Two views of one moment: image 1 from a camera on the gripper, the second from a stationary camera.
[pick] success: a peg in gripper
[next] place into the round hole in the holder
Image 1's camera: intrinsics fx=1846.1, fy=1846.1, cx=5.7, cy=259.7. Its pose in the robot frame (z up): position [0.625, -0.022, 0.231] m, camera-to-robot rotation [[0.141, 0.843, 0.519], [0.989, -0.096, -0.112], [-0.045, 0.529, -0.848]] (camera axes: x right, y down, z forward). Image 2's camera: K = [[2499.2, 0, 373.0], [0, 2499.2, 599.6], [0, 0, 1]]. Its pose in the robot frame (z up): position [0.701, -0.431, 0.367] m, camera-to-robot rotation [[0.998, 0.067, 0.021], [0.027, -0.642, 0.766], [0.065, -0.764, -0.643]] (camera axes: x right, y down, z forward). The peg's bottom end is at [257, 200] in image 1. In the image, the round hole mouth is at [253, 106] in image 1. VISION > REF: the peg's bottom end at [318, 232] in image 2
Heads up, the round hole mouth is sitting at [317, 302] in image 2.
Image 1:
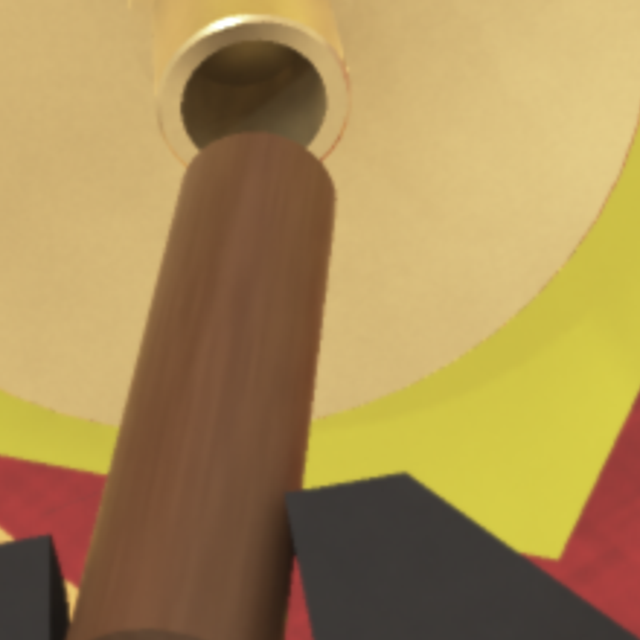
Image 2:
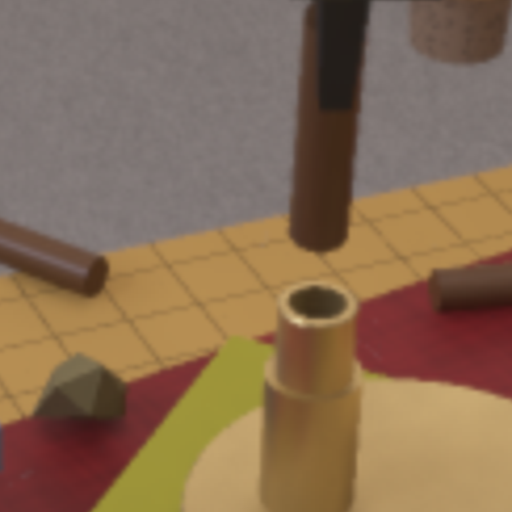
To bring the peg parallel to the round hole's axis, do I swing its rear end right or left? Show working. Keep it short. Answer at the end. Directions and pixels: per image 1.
Tip at [257, 200]
30 mm back along its center line: [209, 459]
If it were straight, that would be at [292, 448]
The difference has a component of 83.9 px left
At about 16.57 px/mm, that's 83.9 / 16.57 = 5.1 mm
Its rear end leans asin(5.1 / 30) = 10° that way, so its tip points right
Final answer: right

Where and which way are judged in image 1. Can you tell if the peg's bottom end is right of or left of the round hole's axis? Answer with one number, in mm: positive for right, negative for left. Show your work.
Tip at [257, 200], round hole at [253, 106]
Gap along the axis ≈ 16.4 mm
Pushed straight in, it lands at [243, 99]
Its miss has a component of 9.1 px left
Scale that way ≈ 12.35 px/mm
Offset = 9.1 / 12.35 = 0.7 mm
Final answer: -0.7

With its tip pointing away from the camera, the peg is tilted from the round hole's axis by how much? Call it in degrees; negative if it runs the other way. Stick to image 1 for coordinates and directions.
-1

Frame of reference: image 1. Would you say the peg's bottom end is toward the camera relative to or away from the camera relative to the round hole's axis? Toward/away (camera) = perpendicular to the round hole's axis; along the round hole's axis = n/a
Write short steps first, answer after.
Image 1: tip at [257, 200], round hole at [253, 106]
Image 2: tip at [318, 232], round hole at [317, 302]
Let g be the gap along the axis, d the offset away from image 1's camera, and s the offset to the right in image 1
s ≈ -0.7 mm
In image 1 it looks 6.9 mm out along the axis: 0.46 g + 0.89 d = 6.9
In image 2 it looks 13.3 mm out along the axis: 0.84 g + 0.02 d + 0.55 s = 13.3
Solving: g = 16.3 mm, d = -0.7 mm
Final answer: toward
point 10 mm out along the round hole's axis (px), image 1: [262, 165]
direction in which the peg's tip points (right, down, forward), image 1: [0.21, -0.55, 0.81]
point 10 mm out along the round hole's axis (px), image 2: [320, 259]
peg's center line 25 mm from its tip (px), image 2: [326, 130]
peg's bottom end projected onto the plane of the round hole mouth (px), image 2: [314, 304]

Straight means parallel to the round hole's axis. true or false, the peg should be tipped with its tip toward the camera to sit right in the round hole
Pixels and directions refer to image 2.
true
